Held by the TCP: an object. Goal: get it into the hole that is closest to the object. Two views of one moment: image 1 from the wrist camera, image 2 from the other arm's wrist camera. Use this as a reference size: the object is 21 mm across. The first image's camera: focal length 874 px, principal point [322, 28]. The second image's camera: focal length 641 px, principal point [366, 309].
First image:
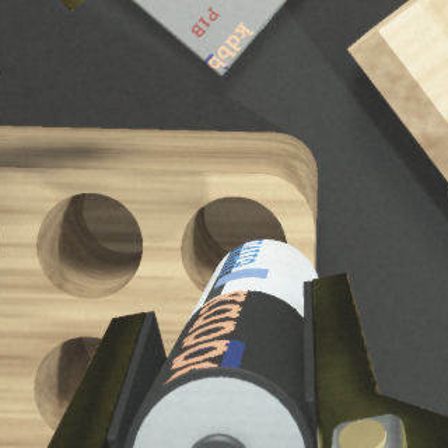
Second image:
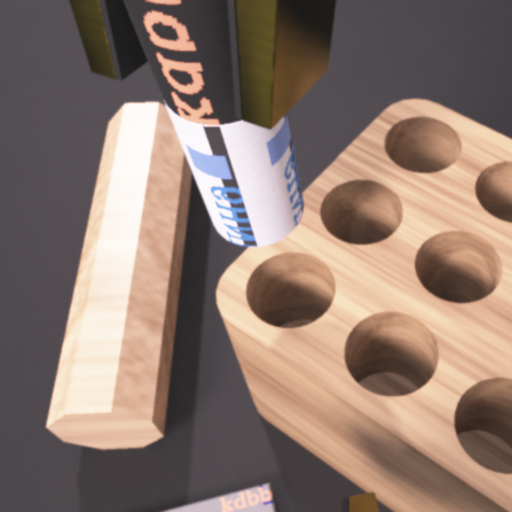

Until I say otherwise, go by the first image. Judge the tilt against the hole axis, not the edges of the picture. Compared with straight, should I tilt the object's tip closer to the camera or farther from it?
Closer to the camera.
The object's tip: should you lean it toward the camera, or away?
toward
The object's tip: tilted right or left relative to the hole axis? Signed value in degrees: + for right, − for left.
1
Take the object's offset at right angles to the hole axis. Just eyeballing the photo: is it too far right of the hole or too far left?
It's too far right.
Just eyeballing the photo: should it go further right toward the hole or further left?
It should go further left.
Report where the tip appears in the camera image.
[265, 295]
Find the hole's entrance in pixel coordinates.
[234, 249]
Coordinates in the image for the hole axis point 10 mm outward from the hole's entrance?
[228, 262]
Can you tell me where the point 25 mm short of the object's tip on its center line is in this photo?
[254, 337]
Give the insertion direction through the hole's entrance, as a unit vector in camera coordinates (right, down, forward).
[0.00, -0.01, 1.00]
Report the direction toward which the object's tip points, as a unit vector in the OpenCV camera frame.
[0.01, 0.04, 1.00]
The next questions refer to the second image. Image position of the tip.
[258, 208]
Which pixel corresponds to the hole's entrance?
[290, 288]
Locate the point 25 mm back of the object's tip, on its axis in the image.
[235, 130]
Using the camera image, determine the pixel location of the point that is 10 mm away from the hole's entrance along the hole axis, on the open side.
[286, 266]
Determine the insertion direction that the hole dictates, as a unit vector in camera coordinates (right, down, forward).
[-0.01, 0.51, 0.86]
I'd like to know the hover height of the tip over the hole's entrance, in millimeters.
23.5
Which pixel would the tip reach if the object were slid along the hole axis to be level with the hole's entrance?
[270, 267]
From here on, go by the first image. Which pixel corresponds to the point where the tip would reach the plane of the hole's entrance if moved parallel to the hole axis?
[273, 260]
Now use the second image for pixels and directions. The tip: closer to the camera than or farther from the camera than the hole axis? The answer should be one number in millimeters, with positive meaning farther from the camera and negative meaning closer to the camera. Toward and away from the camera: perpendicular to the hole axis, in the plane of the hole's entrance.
7.7
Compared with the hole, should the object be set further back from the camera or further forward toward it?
Further forward
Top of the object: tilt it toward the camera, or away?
Away
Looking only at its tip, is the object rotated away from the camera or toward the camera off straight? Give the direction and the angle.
Away from the camera, 2°
